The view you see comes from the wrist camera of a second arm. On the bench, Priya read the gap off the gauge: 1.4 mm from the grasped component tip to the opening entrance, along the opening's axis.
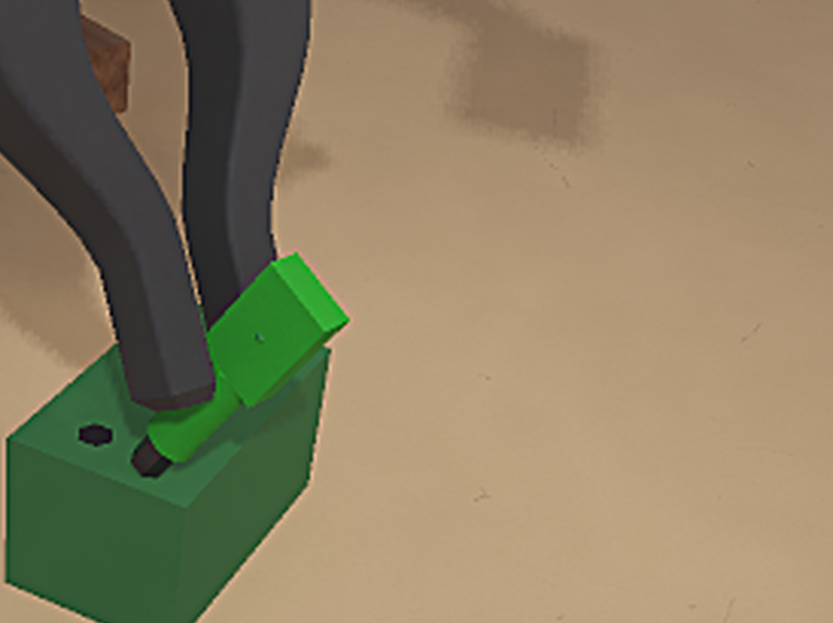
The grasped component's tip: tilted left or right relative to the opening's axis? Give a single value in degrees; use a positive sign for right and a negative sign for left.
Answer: -27
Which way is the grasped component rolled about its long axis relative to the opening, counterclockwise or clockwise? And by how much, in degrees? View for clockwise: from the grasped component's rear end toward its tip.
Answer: Can't tell exactly from this view: probably between 35 degrees clockwise and 2 degrees clockwise. I'd look again from closer, or from another side.
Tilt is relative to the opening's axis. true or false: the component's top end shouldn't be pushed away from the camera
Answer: false
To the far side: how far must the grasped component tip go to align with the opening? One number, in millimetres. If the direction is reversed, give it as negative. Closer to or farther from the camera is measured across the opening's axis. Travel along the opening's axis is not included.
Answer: 8
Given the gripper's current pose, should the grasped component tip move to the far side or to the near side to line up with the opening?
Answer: Far side
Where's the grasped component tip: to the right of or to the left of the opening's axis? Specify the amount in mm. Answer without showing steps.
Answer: 7 mm right
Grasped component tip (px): [145, 464]
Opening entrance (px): [95, 435]
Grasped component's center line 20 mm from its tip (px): [229, 376]
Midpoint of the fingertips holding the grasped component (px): [220, 393]
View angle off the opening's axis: 55 degrees
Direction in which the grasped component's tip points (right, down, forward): [-0.52, 0.50, 0.69]
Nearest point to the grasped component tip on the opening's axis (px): [96, 426]
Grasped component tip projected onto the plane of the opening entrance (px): [144, 472]
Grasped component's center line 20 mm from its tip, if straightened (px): [156, 333]
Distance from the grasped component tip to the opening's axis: 10 mm
